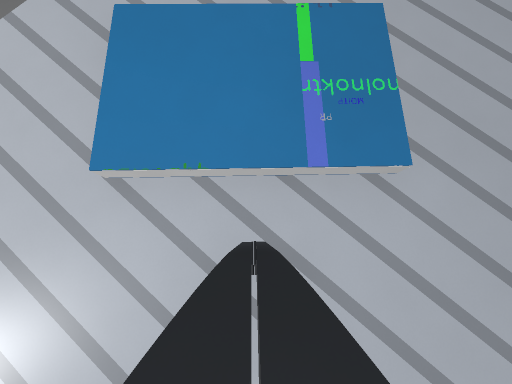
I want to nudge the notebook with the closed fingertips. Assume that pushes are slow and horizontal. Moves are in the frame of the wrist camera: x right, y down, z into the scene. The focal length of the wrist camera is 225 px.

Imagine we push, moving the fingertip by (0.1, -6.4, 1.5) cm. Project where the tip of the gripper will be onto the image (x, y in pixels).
(256, 115)

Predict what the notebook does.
It slides along with almost no turn.

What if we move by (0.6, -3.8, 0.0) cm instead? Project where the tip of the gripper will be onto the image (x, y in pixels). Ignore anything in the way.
(267, 161)

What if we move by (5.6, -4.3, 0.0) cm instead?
(378, 150)

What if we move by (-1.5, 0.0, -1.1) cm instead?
(216, 252)
